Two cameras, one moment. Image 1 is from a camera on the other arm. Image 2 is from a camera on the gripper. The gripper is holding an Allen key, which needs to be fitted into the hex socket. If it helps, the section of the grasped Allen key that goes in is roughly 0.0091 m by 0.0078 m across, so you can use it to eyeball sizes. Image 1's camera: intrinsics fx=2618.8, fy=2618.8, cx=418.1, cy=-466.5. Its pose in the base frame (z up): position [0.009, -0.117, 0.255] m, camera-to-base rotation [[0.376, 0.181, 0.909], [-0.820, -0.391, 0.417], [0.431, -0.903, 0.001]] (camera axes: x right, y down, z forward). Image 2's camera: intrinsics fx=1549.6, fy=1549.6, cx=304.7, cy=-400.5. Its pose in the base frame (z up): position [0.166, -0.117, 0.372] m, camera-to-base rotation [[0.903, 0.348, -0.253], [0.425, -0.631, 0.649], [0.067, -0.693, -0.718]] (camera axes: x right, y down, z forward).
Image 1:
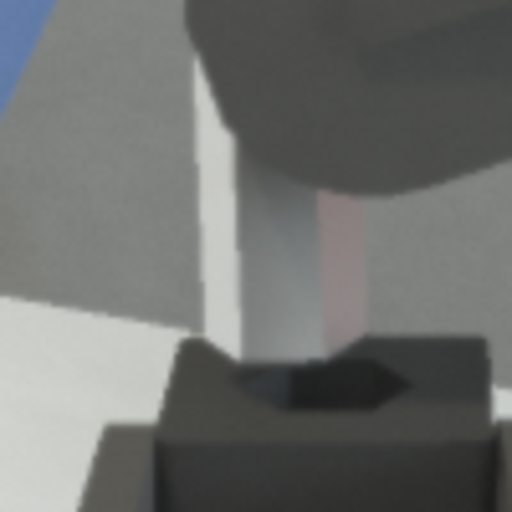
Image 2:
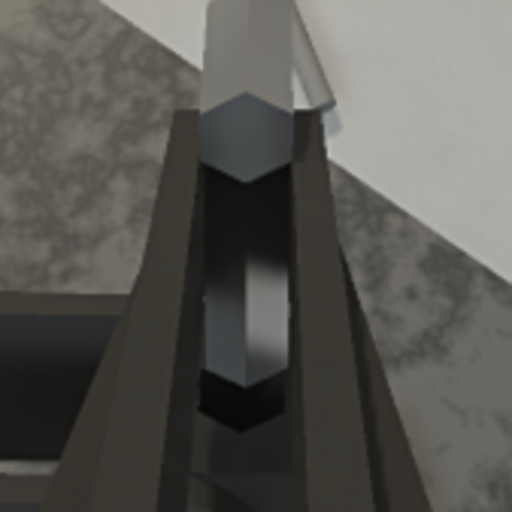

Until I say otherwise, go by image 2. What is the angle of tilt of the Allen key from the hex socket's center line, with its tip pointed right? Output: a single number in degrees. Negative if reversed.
+1

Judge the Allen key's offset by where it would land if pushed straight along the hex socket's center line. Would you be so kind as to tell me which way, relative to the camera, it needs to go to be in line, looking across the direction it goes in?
Toward the camera

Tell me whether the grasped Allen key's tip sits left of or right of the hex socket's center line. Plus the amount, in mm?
0 mm

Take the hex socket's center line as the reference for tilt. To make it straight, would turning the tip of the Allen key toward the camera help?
No
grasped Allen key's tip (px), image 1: [287, 344]
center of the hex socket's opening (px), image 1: [329, 385]
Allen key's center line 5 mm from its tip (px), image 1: [283, 256]
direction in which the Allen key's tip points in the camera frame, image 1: [0.04, 1.00, 0.05]
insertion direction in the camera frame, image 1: [0.00, 1.00, 0.03]
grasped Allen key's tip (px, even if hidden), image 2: [246, 354]
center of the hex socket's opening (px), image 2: [241, 391]
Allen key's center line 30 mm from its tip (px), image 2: [248, 93]
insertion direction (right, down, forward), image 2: [-0.04, 0.94, 0.35]
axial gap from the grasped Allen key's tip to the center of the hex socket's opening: 2 mm
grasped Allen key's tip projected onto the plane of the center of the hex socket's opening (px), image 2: [246, 371]
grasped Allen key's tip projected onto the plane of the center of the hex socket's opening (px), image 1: [287, 383]
